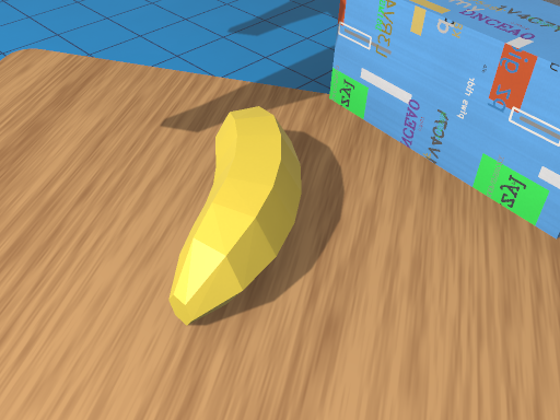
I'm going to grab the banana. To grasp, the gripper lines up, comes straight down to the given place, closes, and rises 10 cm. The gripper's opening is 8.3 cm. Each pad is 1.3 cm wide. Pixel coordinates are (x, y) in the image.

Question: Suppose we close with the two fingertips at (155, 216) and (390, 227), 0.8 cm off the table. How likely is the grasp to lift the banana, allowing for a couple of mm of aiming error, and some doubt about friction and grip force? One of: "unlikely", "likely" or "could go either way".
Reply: likely
